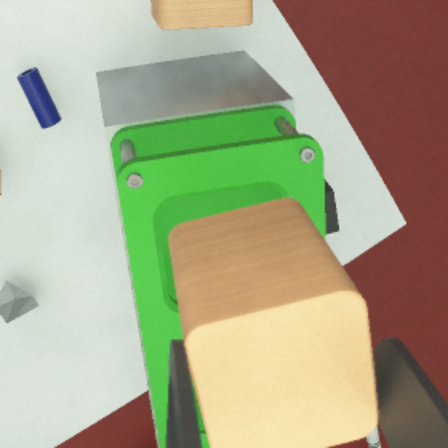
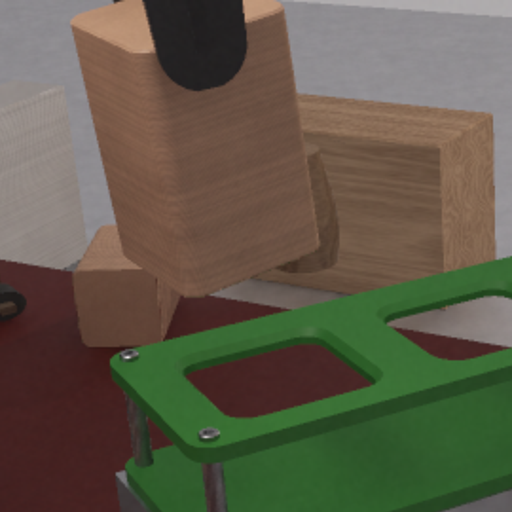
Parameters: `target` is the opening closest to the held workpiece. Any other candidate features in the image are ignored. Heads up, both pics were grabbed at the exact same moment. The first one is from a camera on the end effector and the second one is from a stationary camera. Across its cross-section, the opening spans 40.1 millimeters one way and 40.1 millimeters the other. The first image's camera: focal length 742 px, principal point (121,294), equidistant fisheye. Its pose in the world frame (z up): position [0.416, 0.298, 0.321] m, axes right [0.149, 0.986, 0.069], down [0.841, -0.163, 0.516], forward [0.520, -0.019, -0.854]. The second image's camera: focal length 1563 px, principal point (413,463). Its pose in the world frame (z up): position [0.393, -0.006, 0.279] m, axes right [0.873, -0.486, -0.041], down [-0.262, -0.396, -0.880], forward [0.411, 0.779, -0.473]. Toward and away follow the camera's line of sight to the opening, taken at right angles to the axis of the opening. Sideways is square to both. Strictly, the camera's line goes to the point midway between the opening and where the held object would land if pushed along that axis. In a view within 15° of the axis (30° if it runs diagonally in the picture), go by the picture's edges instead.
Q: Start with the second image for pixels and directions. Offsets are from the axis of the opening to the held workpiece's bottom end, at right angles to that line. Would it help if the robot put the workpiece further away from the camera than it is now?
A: Yes
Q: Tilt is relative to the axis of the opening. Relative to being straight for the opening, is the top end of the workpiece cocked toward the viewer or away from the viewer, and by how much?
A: Toward the viewer, 5.0°
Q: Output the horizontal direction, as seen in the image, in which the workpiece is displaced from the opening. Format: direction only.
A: left
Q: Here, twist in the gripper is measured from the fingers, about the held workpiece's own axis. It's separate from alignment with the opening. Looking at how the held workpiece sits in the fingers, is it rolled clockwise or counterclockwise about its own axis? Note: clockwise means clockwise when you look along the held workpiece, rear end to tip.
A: counterclockwise
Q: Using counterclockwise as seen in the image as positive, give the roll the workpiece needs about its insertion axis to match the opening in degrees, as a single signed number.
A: -6.5
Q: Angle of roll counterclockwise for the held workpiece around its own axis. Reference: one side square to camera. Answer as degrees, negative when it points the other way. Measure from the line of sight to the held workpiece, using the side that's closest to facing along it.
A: 25.5
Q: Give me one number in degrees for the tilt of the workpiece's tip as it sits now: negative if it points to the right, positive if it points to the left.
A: -4.2°
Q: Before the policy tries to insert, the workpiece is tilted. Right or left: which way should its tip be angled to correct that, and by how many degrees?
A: Left, 4.2 degrees
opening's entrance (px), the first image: (225,250)
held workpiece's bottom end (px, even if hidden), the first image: (246,271)
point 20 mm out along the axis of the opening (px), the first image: (238,281)
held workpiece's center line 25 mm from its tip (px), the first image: (261,313)
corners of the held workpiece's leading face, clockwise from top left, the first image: (166,227), (298,195), (319,312), (196,342)
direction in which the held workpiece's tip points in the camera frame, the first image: [0.00, -0.44, 0.90]
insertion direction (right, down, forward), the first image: [-0.07, -0.52, 0.85]
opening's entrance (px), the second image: (277,369)
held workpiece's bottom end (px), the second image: (220,250)
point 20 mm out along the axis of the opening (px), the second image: (270,296)
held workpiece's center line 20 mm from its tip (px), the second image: (206,173)
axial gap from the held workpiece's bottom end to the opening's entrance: 35 mm
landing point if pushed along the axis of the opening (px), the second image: (234,380)
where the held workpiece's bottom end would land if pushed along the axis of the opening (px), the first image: (222,218)
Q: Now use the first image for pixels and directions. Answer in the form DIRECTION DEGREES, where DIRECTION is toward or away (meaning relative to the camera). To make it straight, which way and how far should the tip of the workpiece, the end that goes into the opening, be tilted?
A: toward 6.4
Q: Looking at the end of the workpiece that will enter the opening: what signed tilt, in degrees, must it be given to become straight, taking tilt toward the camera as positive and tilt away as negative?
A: 6.4°
